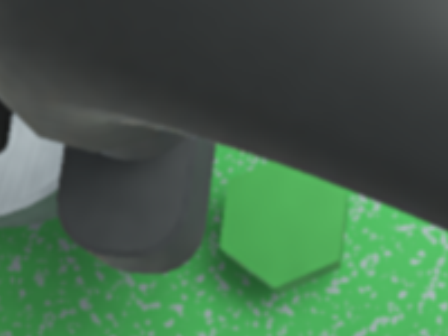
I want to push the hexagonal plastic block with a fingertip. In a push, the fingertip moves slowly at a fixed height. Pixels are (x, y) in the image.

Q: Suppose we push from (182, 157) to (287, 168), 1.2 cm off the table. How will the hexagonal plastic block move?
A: It slides, and turns clockwise by about 35° (seen from above).
